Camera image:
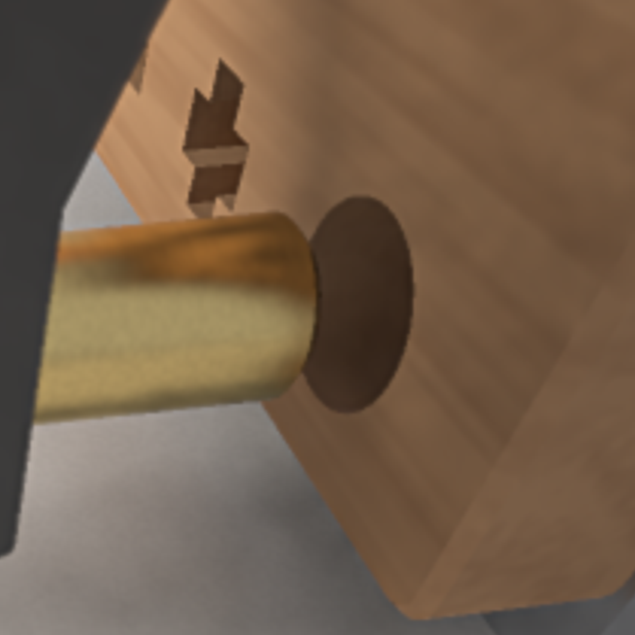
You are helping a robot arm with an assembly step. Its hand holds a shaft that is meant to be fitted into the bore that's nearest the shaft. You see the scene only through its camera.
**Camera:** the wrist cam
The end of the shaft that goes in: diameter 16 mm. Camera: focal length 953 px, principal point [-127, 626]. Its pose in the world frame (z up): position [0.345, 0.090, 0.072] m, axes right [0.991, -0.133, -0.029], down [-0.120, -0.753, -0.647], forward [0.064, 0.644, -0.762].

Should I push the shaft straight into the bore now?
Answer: Yes. It's lined up and straight, so push it straight in.
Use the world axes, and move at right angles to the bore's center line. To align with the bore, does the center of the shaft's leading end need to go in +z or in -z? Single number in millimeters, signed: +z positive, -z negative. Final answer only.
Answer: -0.8
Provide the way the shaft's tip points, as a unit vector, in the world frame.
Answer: [1.00, 0.00, 0.00]
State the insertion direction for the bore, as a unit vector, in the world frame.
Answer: [1.00, 0.00, 0.00]
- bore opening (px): [347, 308]
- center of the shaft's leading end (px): [279, 307]
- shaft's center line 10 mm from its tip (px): [170, 318]
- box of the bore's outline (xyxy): [294, 195, 414, 414]
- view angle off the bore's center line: 59°
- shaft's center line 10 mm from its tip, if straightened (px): [170, 318]
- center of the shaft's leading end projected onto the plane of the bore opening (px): [351, 300]
